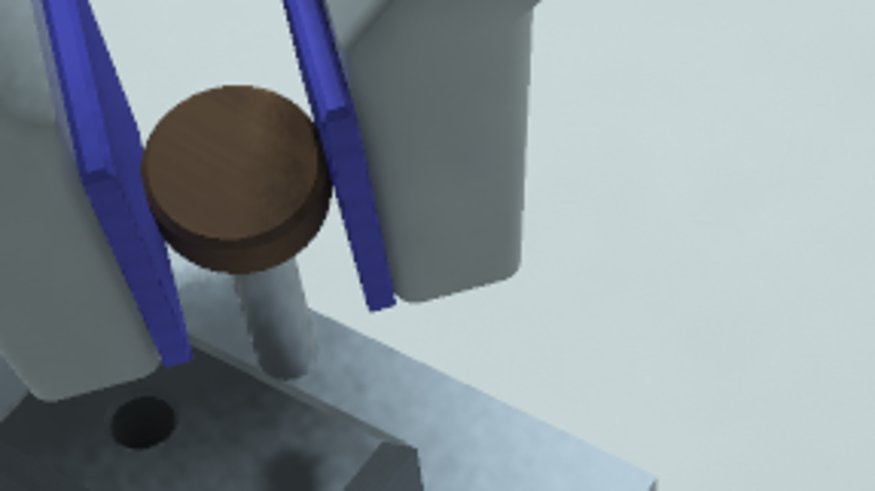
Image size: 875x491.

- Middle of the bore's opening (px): (141, 419)
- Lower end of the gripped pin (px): (287, 352)
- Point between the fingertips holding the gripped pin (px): (251, 219)
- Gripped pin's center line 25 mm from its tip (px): (240, 190)
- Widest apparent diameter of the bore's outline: 67 px
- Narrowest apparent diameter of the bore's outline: 51 px
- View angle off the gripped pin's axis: 24°
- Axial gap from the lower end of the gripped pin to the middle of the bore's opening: 8.4 mm
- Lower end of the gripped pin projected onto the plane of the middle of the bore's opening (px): (304, 420)
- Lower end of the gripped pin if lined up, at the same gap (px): (116, 350)
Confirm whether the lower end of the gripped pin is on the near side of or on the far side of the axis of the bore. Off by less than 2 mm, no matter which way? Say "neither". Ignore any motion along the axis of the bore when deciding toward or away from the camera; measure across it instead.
Near side
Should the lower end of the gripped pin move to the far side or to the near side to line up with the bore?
Far side
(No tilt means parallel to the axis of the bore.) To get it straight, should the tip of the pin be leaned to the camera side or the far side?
Lean it 16° to the camera side.
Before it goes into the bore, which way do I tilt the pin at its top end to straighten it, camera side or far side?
Far side
